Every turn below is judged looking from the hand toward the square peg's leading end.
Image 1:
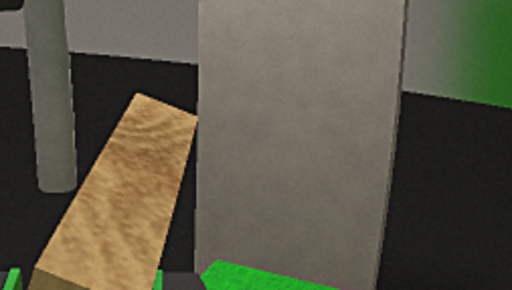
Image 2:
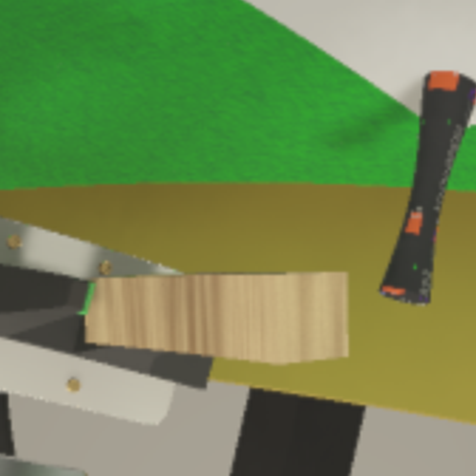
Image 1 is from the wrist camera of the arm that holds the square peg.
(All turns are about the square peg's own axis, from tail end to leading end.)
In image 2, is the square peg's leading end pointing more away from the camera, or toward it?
toward

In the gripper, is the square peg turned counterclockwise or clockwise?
clockwise

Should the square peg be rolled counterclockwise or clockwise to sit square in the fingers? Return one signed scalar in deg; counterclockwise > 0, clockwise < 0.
21
